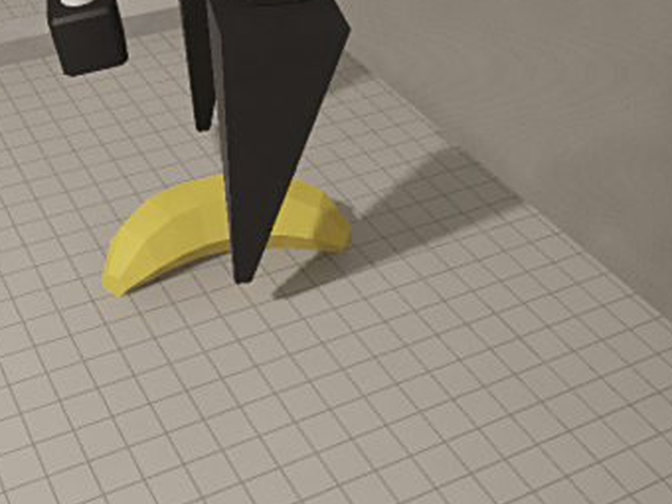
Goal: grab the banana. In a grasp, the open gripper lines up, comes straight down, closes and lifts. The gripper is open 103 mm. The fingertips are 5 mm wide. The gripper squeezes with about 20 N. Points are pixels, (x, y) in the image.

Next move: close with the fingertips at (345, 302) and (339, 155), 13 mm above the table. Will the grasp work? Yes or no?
No
